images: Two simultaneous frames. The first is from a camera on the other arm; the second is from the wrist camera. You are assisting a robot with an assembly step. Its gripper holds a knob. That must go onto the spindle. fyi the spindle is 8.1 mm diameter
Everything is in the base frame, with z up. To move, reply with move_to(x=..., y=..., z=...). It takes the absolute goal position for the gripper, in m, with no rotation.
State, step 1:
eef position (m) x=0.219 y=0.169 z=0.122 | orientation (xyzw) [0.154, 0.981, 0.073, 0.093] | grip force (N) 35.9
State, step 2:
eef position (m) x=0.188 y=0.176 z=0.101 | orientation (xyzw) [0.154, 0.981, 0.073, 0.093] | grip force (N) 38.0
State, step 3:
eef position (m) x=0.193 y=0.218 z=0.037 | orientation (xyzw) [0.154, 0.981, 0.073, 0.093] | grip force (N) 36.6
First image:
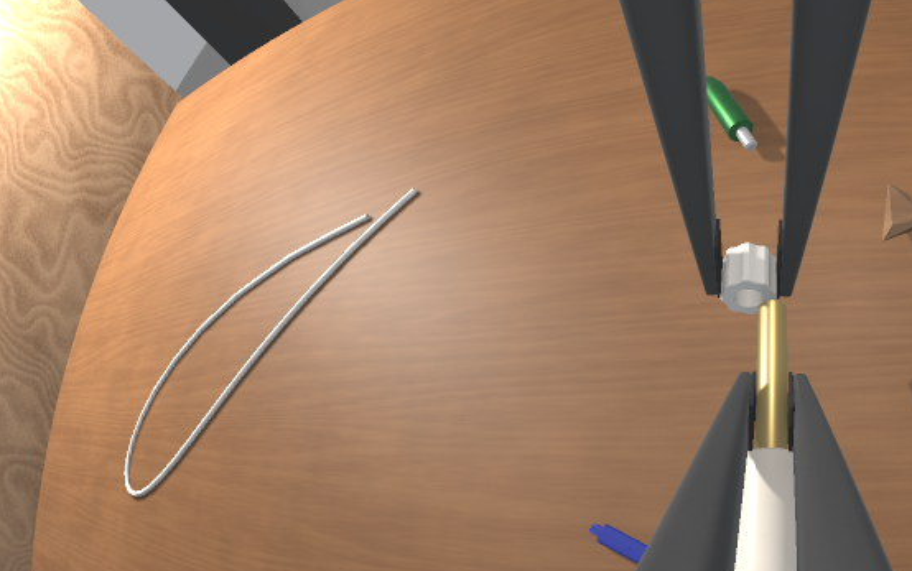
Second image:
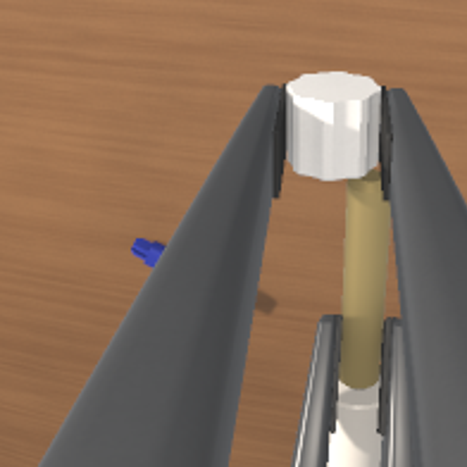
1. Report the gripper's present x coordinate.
0.193

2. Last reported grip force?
36.6 N
